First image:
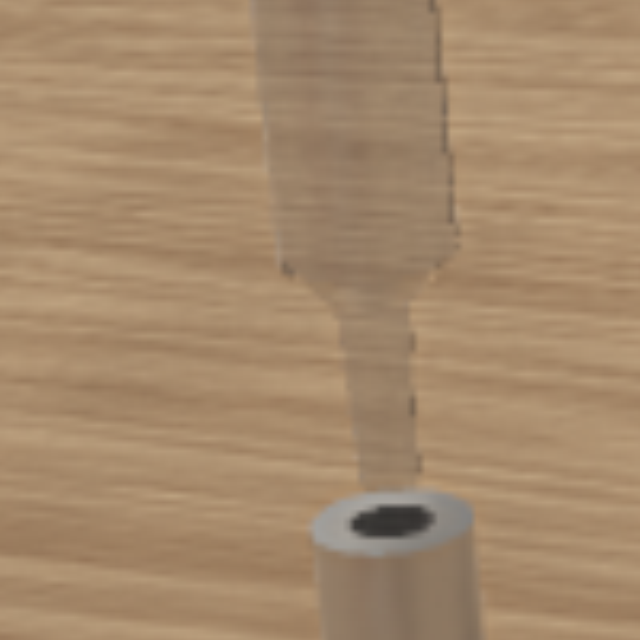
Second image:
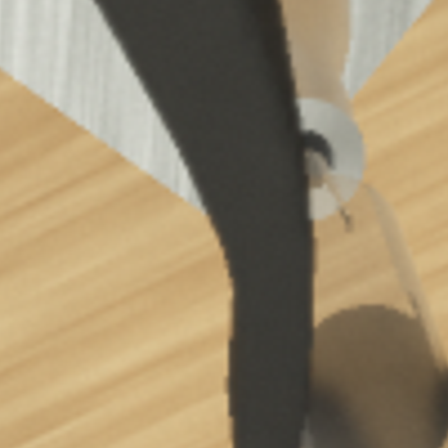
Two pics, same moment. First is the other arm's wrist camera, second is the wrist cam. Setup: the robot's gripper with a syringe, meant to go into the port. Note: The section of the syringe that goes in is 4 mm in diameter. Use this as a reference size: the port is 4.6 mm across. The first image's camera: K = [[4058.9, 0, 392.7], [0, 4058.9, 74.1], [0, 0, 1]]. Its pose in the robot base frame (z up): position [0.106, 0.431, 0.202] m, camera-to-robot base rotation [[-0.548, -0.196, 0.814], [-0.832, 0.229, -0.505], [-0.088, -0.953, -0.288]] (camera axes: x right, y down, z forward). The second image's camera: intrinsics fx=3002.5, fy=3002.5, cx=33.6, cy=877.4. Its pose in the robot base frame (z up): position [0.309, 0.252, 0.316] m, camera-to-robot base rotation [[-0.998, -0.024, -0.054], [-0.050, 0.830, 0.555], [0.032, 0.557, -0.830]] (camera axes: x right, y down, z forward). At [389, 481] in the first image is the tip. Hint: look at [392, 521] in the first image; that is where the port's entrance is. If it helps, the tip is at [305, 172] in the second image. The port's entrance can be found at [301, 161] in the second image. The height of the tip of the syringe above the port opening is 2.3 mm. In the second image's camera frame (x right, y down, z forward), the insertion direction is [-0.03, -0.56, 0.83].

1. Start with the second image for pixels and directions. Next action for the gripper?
It's lined up and straight, so guide it straight in.
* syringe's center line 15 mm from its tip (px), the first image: [364, 219]
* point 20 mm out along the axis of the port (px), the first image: [358, 171]
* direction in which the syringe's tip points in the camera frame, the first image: [0.09, 0.95, 0.29]
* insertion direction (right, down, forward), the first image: [0.09, 0.95, 0.29]
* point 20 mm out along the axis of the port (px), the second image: [334, 274]
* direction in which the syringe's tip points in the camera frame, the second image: [-0.04, -0.56, 0.83]
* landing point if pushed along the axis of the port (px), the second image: [301, 160]
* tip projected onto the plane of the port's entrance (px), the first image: [393, 521]
